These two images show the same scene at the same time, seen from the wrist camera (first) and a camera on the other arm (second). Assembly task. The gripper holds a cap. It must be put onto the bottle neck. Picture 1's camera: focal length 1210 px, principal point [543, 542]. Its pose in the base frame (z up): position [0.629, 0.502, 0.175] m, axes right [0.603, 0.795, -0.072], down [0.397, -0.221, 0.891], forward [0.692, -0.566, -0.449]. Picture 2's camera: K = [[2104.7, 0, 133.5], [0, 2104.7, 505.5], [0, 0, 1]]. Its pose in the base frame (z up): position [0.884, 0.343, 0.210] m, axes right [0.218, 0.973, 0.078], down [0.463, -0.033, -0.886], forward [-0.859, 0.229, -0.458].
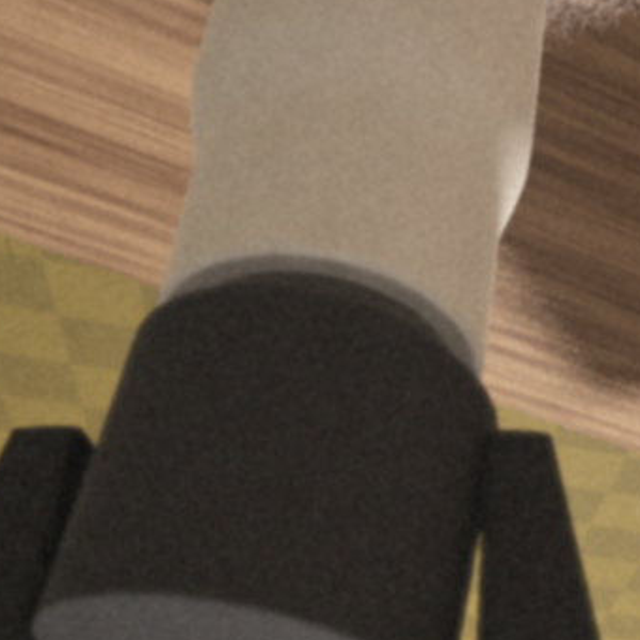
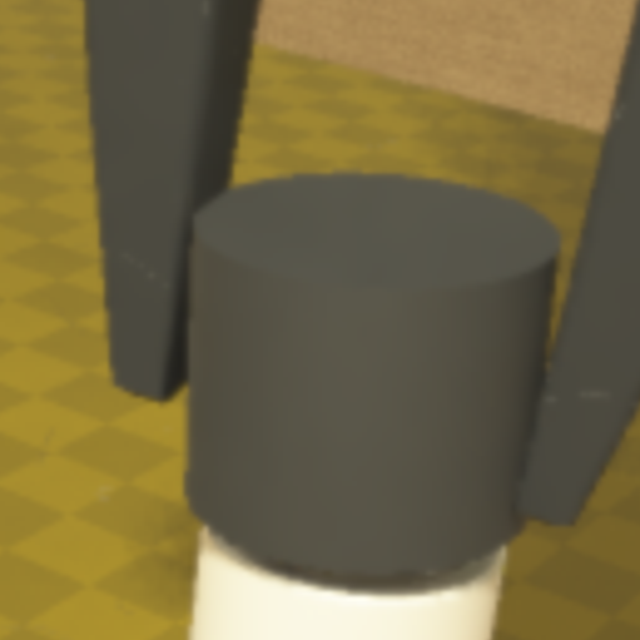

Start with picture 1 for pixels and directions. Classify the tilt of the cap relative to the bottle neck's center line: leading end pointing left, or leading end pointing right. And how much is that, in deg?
3 degrees right
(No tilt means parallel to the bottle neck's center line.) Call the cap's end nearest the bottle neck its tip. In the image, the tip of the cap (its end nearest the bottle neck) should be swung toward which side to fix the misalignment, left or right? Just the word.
left
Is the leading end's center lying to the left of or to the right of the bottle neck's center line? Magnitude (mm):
0 mm
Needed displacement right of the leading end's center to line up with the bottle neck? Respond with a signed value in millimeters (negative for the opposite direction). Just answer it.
0
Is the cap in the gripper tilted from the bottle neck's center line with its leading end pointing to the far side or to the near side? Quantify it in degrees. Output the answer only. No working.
1 degree to the near side
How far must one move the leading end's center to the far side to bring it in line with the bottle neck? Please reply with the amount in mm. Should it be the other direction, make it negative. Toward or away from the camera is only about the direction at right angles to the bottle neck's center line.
-2
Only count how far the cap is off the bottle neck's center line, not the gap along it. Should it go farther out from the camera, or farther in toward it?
Farther in toward the camera, 2 mm.
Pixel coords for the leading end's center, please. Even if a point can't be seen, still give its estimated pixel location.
[318, 400]
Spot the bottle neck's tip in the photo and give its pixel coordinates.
[321, 357]
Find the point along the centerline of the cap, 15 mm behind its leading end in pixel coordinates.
[284, 530]
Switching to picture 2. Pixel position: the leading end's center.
[355, 496]
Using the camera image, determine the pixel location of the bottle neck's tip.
[355, 524]
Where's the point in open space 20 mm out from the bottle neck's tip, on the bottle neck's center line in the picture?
[379, 356]
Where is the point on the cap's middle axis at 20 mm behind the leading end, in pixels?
[368, 322]
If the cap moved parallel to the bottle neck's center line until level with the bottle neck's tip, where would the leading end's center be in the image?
[351, 530]
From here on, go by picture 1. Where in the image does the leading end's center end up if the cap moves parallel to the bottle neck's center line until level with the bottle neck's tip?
[324, 367]
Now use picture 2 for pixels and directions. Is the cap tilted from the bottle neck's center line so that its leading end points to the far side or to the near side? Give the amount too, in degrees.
1 degree to the near side
